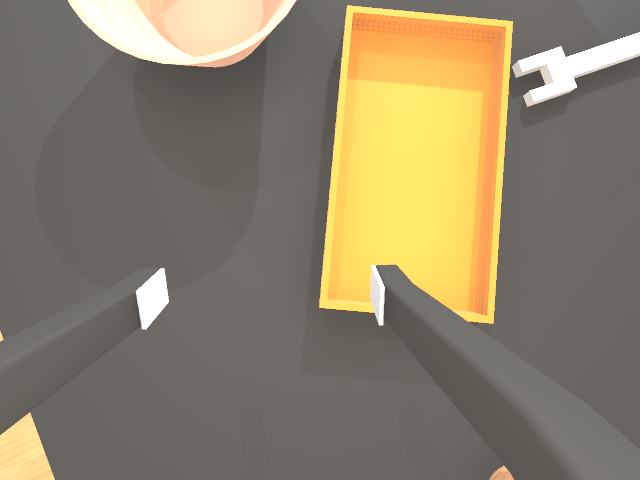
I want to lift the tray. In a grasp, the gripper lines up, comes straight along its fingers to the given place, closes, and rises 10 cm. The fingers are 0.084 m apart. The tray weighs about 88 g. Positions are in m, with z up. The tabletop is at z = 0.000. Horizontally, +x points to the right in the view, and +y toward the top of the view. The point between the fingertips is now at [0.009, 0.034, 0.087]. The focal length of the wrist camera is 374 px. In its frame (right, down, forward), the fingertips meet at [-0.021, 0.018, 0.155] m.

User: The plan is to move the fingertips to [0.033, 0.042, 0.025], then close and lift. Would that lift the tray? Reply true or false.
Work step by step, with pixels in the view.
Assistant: Open fingertips: [251, 264] and [395, 262]
Their height above the table: 0.025 m
Way in: clear.
Between the pads: nothing. They close 0.002 m short of it.
Answer: false
